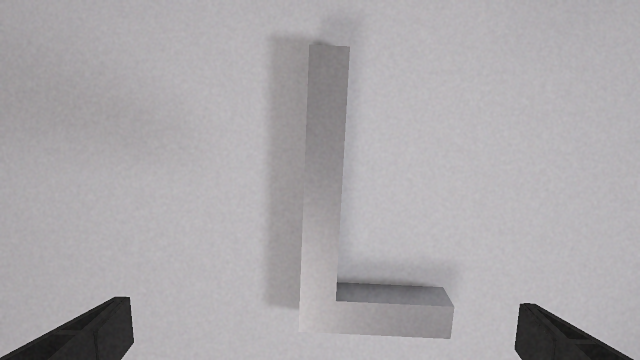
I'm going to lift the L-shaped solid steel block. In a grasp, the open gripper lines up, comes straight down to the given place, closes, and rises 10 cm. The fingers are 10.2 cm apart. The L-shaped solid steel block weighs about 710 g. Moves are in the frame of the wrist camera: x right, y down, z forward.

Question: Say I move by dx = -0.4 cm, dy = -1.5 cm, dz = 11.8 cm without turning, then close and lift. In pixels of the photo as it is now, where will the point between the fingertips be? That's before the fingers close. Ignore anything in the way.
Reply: (313, 222)

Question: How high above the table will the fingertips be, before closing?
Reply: 1.0 cm

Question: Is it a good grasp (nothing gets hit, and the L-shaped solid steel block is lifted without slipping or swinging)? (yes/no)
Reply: yes
